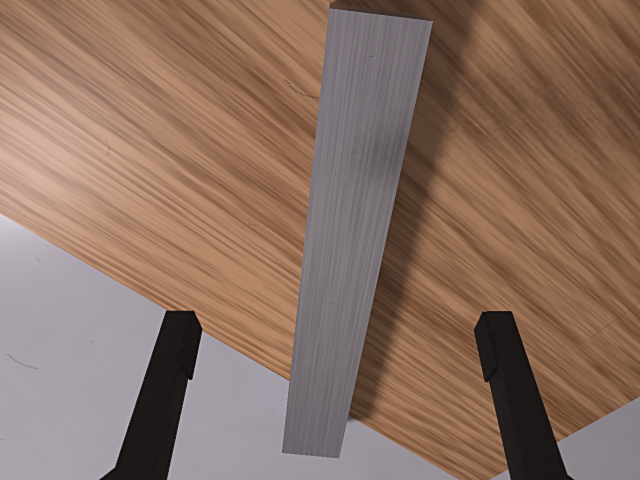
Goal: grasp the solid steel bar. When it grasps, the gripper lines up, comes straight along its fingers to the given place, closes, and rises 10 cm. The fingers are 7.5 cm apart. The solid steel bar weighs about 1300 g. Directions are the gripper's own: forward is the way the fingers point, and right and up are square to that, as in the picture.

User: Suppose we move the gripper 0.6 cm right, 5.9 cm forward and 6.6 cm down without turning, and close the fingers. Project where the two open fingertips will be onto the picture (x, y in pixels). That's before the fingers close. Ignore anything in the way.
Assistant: [269, 278] and [431, 278]

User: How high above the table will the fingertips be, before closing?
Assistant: 0.9 cm

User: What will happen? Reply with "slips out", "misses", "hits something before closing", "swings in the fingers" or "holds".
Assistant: holds
